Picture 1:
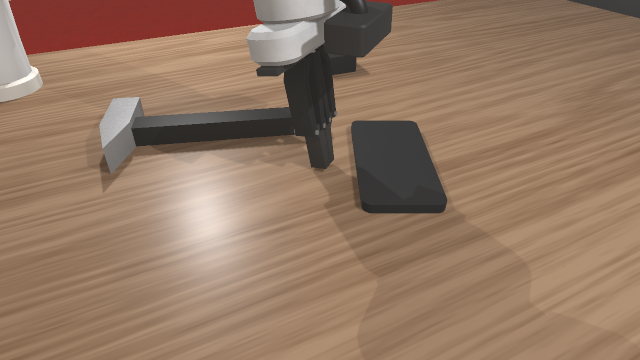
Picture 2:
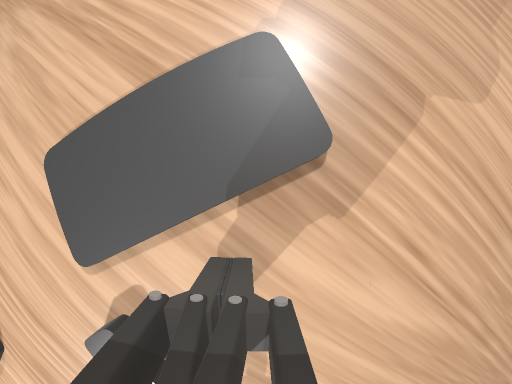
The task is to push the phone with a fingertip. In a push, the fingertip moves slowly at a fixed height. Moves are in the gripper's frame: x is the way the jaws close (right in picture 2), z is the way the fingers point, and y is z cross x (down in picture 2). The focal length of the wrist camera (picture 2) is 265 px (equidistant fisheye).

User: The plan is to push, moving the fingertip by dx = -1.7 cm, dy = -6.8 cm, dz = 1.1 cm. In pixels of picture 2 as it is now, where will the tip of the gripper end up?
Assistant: (197, 137)

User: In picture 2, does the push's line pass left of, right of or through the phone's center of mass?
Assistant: Right of it

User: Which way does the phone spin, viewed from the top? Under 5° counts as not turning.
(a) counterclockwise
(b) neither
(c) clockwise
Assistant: a
